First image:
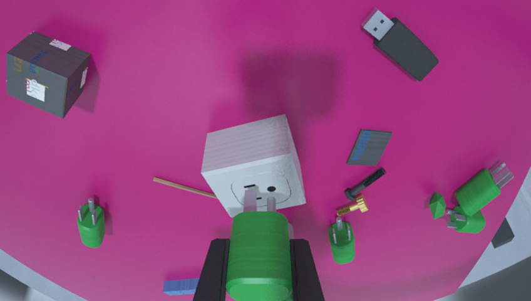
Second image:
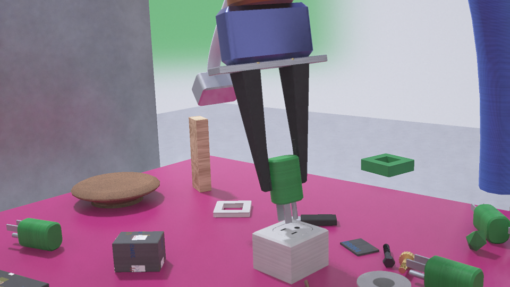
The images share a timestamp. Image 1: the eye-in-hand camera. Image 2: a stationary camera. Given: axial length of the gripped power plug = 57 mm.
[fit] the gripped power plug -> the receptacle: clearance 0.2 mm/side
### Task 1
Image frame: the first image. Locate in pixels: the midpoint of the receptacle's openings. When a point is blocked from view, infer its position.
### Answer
(261, 191)
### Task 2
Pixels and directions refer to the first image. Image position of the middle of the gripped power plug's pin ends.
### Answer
(260, 198)
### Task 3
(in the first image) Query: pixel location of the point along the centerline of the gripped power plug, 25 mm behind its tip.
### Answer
(259, 235)
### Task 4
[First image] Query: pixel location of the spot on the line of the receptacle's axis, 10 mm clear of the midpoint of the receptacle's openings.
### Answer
(262, 205)
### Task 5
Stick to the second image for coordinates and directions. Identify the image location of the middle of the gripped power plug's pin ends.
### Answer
(290, 220)
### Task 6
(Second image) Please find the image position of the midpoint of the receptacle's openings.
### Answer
(292, 229)
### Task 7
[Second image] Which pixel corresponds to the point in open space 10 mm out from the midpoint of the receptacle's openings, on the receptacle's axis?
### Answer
(292, 218)
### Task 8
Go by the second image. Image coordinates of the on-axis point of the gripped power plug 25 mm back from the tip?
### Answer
(286, 193)
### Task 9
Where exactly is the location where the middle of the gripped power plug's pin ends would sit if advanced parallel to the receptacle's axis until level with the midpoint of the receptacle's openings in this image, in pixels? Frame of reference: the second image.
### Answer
(290, 228)
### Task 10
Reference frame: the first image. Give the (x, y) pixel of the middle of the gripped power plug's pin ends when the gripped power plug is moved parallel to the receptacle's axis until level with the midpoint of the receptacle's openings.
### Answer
(260, 188)
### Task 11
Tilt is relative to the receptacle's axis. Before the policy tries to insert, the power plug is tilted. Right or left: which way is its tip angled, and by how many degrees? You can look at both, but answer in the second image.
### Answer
Right, 6 degrees
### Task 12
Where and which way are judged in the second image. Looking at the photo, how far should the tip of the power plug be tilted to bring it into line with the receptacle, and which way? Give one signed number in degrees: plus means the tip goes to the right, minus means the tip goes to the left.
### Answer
-6°
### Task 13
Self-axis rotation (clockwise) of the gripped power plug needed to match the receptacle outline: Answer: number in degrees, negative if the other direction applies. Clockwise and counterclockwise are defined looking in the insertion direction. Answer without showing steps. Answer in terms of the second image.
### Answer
-16
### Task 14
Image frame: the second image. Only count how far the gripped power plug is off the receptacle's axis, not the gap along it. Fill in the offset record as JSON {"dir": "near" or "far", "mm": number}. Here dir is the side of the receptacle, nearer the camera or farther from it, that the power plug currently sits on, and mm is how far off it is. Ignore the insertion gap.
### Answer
{"dir": "far", "mm": 2.0}
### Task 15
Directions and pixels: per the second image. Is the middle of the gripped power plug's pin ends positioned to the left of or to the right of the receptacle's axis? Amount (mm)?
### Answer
2.1 mm left
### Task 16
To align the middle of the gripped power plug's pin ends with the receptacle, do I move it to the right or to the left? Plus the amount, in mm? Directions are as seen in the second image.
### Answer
2.1 mm right
